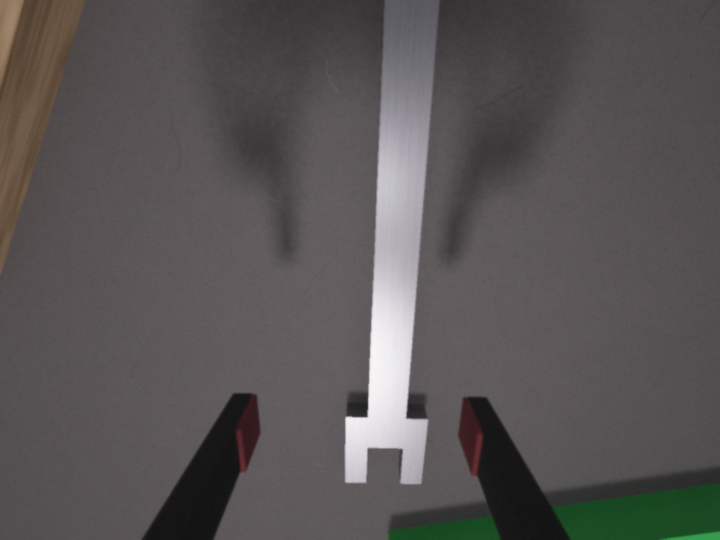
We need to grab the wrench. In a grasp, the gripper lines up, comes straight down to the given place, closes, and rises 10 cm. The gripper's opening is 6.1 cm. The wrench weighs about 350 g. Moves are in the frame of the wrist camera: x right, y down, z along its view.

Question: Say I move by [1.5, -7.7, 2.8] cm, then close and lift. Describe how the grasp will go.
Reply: It's held firmly, and lifts cleanly.
